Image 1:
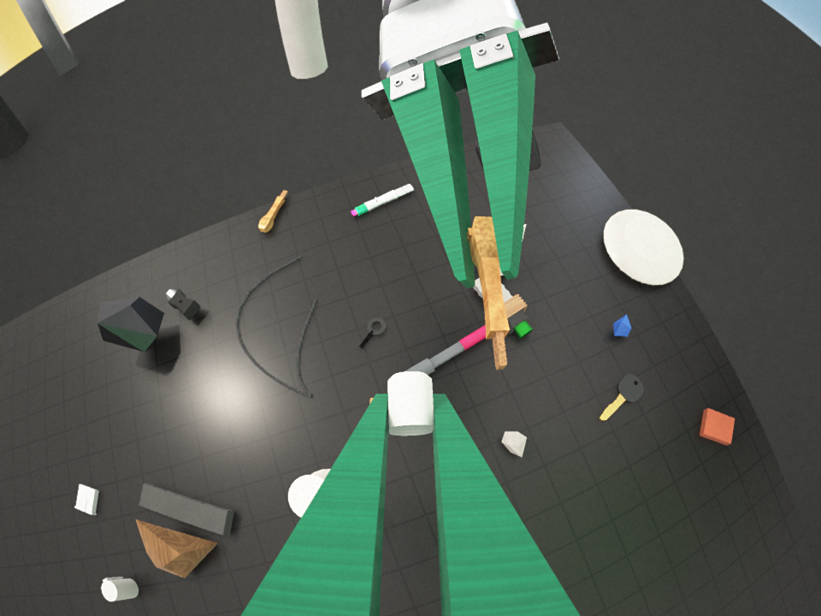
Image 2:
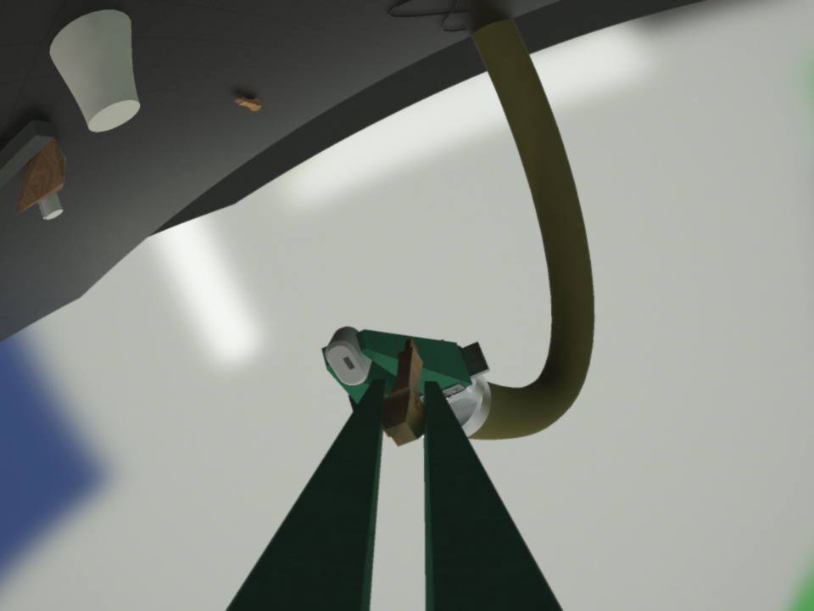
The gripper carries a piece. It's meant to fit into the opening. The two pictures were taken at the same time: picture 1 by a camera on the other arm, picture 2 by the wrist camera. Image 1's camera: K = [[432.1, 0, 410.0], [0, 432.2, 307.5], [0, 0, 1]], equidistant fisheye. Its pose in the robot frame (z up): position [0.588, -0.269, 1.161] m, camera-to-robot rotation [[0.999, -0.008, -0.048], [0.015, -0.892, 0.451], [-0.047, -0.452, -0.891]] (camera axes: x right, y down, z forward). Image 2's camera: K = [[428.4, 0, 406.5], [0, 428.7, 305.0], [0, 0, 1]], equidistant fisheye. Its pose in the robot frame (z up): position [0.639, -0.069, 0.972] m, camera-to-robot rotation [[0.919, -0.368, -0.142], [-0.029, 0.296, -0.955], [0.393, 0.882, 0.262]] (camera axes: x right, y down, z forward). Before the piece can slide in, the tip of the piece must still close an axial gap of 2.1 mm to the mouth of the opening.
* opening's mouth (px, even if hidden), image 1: (414, 379)
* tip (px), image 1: (501, 367)
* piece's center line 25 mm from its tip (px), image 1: (492, 297)
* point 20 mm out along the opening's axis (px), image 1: (412, 322)
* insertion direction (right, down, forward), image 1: [0.04, 0.91, -0.42]
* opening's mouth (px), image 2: (348, 363)
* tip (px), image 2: (412, 344)
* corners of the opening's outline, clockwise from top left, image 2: (342, 358), (347, 356), (355, 367), (349, 370)
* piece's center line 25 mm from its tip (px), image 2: (408, 376)
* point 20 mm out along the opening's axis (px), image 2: (338, 388)
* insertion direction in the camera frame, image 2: [0.07, -0.35, 0.94]
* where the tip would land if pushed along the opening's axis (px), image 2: (412, 342)
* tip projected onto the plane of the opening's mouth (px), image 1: (502, 373)

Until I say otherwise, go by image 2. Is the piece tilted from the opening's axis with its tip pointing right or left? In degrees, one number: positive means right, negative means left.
0

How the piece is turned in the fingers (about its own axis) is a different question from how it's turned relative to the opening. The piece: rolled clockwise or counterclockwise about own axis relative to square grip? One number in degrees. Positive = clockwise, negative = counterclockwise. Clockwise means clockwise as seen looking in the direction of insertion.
-30

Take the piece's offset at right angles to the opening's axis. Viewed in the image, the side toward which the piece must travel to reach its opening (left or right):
Left

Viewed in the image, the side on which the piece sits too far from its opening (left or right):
Right

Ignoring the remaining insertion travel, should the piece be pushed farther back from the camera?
Yes.

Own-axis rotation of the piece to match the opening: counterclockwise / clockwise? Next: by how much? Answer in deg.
0°
